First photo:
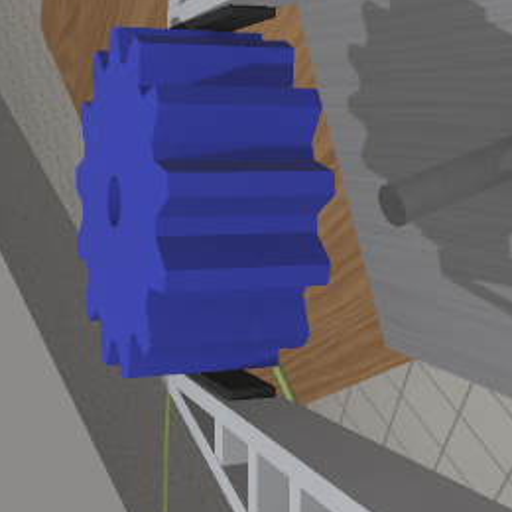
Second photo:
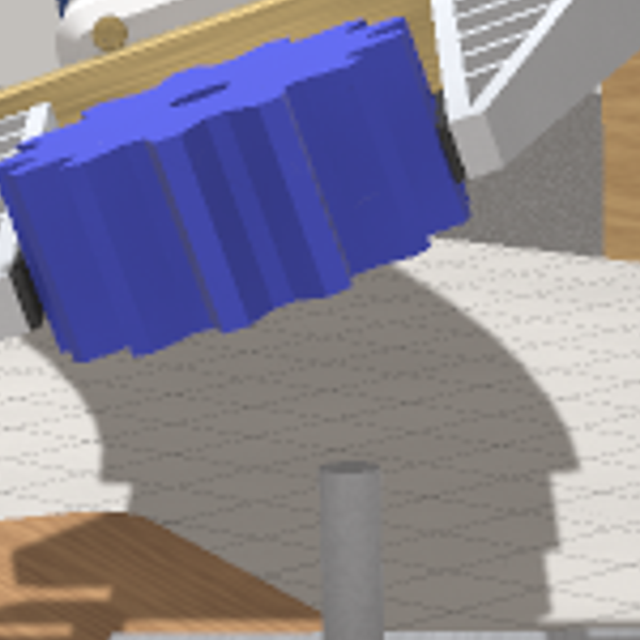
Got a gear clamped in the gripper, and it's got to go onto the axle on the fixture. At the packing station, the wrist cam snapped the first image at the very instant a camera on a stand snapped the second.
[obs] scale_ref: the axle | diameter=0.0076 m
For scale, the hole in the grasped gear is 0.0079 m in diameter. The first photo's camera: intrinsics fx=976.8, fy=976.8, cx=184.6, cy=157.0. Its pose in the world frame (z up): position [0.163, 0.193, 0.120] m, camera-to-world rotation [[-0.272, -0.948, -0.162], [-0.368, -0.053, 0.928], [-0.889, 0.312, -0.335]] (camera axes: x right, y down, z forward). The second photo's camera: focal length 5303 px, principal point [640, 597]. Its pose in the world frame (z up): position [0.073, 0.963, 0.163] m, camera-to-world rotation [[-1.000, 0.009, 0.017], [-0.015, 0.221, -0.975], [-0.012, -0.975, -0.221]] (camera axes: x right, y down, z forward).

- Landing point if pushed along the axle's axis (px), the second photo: [272, 468]
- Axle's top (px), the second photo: [349, 467]
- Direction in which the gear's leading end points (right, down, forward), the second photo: [0.32, 0.91, 0.25]
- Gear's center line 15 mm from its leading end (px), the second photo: [224, 162]
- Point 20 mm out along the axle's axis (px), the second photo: [345, 304]
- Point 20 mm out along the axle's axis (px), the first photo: [290, 246]
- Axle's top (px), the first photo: [391, 206]
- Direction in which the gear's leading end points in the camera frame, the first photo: [0.94, 0.00, 0.33]
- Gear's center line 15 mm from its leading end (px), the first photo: [168, 200]
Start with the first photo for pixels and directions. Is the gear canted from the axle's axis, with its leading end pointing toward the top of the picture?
No
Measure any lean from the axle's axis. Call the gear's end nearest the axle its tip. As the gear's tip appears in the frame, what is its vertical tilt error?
Tip tilted down
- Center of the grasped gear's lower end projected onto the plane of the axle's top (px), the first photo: [377, 153]
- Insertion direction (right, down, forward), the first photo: [0.89, -0.31, 0.33]
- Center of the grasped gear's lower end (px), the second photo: [267, 279]
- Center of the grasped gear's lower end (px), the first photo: [257, 199]
